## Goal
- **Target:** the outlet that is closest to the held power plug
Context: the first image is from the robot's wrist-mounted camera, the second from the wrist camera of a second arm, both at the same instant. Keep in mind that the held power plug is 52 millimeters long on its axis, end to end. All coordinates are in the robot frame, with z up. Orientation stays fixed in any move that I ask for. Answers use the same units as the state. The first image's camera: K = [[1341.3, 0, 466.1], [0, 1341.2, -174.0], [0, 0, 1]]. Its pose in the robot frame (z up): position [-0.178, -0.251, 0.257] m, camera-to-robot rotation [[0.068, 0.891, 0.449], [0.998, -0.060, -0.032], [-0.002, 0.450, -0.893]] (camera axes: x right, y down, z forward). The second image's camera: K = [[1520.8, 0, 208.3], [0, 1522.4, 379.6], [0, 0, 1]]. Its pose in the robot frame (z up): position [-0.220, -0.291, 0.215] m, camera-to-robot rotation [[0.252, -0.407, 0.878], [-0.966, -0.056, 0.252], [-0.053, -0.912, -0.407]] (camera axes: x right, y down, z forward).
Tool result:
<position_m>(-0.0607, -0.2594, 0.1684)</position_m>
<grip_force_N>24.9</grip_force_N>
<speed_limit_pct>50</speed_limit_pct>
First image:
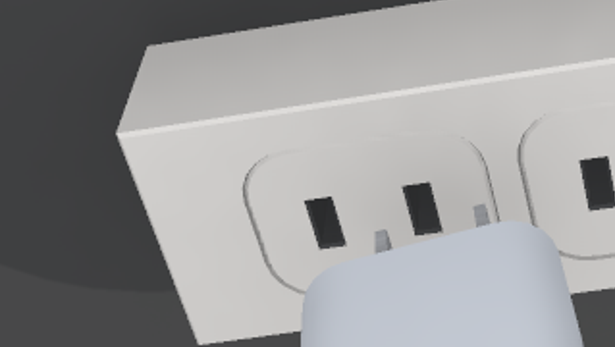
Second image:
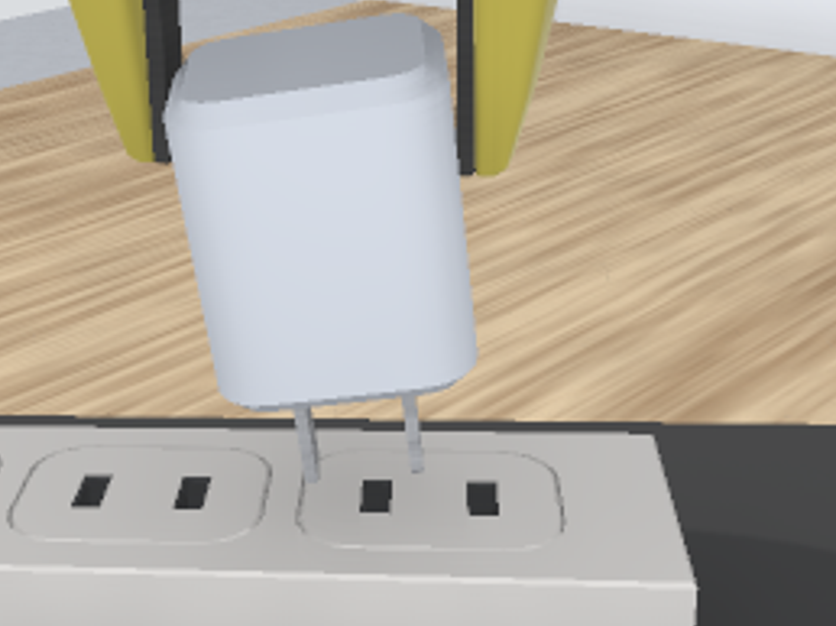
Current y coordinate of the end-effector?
-0.2594
